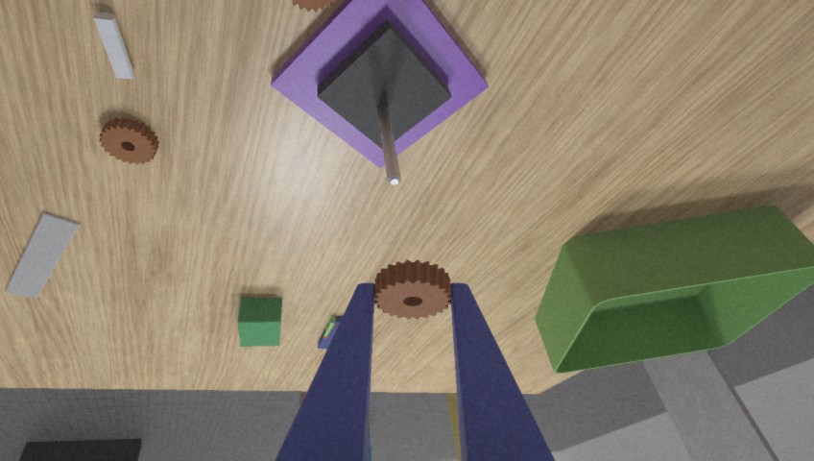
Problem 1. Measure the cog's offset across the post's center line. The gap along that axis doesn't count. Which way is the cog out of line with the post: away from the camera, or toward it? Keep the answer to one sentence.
It is out of line toward the camera.
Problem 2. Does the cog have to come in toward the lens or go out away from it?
out
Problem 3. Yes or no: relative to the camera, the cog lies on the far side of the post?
No
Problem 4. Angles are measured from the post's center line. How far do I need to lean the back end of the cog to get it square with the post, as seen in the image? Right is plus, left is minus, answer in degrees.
8°
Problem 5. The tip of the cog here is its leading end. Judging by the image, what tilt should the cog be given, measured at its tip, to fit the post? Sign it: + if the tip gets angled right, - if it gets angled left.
-8°
